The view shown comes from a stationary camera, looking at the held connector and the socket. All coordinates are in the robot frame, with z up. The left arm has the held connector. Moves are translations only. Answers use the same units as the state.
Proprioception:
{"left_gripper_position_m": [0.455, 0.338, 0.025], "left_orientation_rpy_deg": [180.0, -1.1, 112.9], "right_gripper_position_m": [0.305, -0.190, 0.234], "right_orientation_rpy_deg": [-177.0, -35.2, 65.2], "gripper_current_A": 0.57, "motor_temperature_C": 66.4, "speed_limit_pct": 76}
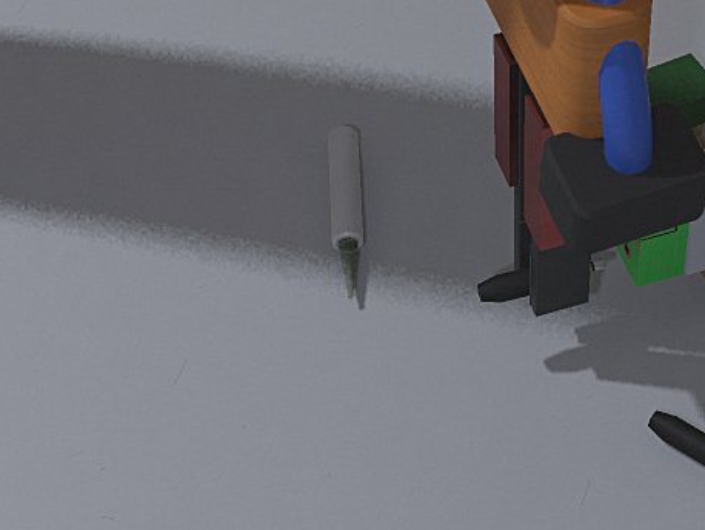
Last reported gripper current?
0.57 A
